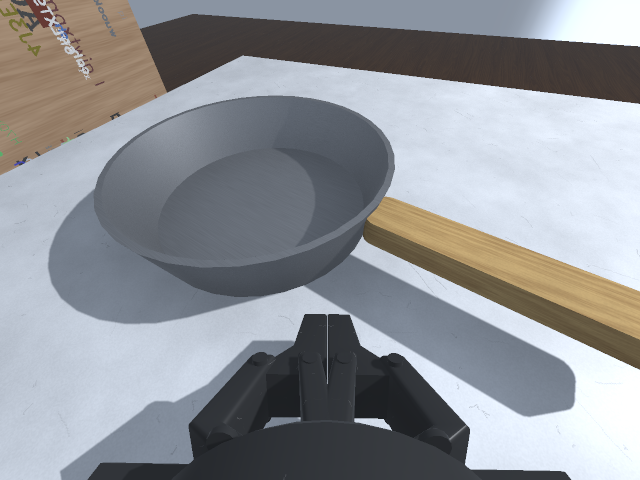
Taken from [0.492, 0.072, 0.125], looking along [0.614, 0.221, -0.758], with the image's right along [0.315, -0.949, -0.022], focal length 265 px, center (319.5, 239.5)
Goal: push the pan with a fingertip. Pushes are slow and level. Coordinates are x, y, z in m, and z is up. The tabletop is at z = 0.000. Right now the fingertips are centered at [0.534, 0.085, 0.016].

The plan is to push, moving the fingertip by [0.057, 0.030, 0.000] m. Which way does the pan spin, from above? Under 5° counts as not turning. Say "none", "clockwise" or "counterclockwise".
counterclockwise
